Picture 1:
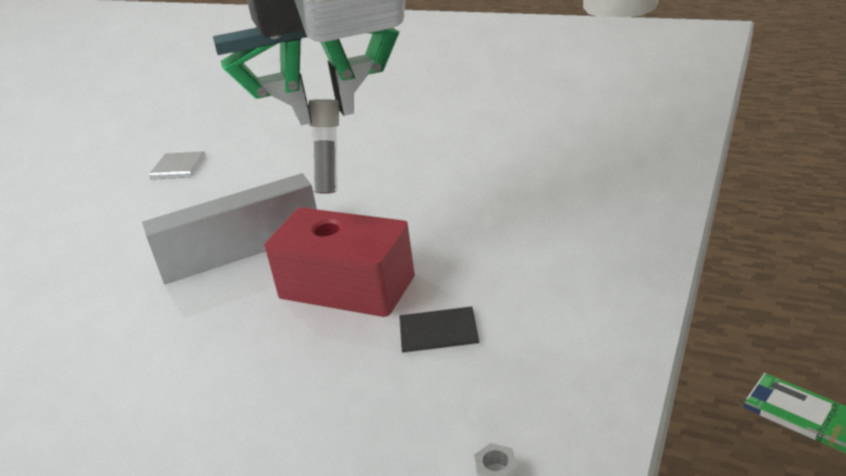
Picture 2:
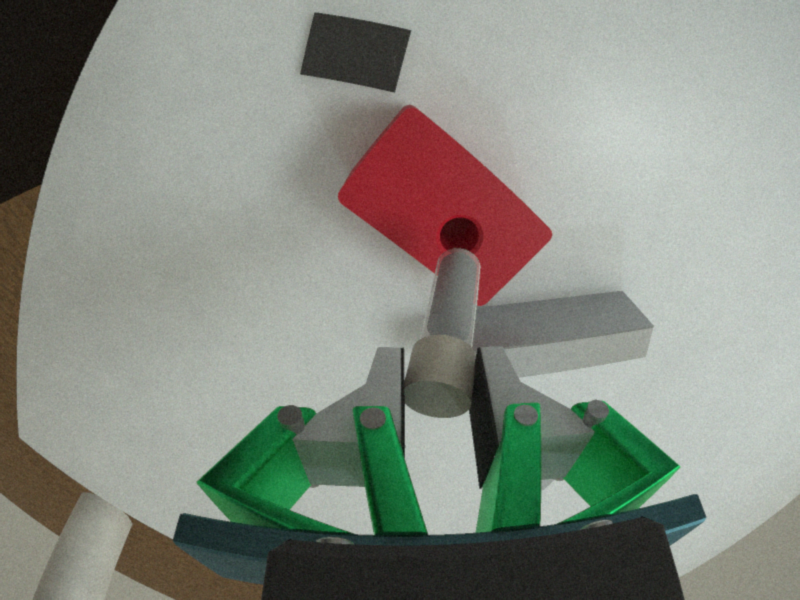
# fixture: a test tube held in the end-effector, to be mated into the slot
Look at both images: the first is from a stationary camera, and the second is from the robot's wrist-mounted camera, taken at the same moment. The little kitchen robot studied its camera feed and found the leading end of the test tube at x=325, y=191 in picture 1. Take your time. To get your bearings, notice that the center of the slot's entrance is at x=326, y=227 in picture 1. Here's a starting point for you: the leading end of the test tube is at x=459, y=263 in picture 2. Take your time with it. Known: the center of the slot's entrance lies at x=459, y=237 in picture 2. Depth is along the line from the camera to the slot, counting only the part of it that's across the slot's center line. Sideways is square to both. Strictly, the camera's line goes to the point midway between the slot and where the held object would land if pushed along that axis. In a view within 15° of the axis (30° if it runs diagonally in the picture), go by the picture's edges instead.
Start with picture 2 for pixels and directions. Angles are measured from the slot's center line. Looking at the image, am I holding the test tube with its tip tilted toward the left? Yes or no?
No

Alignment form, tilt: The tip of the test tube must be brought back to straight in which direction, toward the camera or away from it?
The tip must be brought back 10° away from the camera.

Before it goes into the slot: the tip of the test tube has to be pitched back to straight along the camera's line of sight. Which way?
Away from the lens

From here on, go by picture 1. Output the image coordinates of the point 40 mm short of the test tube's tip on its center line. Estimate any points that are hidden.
x=323, y=115

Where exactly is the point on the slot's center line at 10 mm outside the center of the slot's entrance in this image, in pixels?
x=323, y=212

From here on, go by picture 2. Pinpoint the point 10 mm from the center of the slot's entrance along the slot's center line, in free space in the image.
x=464, y=248

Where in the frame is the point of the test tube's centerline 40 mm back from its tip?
x=440, y=372

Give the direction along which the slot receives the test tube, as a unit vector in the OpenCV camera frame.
[0.00, -0.50, 0.87]

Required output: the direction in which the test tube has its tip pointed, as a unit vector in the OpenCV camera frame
[0.21, -0.70, 0.69]

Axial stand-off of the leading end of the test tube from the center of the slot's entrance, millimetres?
22.0 mm

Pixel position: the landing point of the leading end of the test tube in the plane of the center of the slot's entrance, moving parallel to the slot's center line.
x=450, y=237

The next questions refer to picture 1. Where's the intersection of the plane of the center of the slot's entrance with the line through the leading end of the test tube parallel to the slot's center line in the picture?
x=332, y=226
